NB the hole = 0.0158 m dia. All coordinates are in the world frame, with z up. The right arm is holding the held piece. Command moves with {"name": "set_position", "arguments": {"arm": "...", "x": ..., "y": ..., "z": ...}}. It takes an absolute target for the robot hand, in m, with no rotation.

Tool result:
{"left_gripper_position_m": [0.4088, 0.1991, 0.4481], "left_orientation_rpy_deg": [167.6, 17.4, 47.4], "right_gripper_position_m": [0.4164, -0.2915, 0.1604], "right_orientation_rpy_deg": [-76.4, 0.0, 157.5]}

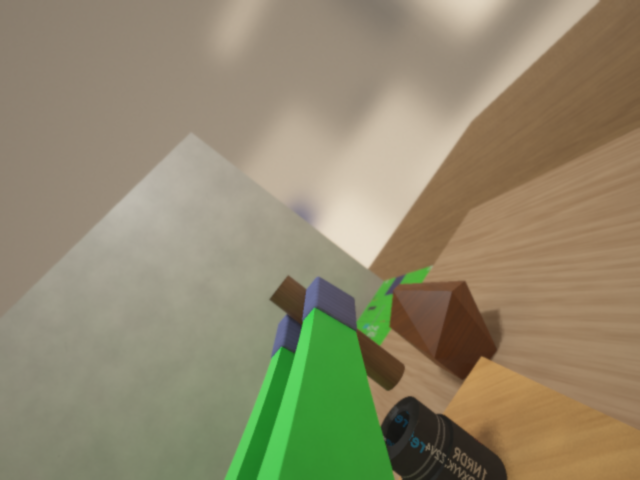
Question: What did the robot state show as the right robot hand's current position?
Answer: [0.4164, -0.2915, 0.1604]
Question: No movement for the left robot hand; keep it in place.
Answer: {"name": "set_position", "arguments": {"arm": "left", "x": 0.4088, "y": 0.1991, "z": 0.4481}}
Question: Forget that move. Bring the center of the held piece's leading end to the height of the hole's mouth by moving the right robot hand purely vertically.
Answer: {"name": "set_position", "arguments": {"arm": "right", "x": 0.4164, "y": -0.2915, "z": 0.1506}}
